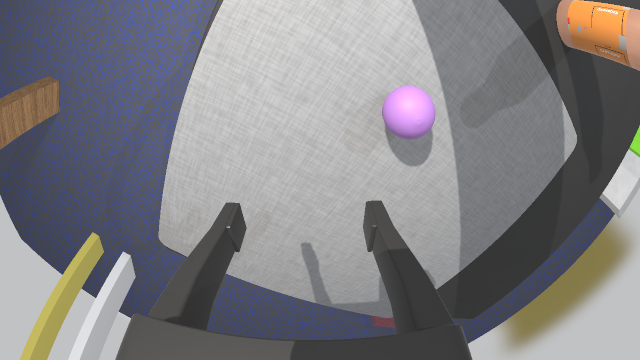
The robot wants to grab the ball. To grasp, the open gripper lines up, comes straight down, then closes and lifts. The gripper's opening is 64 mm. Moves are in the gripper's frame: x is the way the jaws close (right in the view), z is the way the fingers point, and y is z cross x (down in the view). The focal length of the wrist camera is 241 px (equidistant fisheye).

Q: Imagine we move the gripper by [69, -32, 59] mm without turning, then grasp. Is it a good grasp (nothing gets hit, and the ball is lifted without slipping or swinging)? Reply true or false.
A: true

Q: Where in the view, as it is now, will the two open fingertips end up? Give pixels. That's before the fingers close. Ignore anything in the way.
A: [360, 118] and [445, 122]

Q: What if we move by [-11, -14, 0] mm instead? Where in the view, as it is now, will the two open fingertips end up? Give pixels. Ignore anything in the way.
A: [218, 194] and [344, 193]

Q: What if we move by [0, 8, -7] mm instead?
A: [243, 234] and [364, 233]

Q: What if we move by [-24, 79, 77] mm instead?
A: [255, 224] and [320, 224]

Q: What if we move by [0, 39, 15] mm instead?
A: [261, 244] and [355, 243]

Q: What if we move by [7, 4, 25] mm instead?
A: [265, 194] and [369, 192]

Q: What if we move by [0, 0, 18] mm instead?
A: [250, 196] and [359, 194]

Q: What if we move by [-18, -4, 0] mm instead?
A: [211, 209] and [330, 209]

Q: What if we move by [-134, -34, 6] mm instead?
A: [77, 165] and [130, 160]
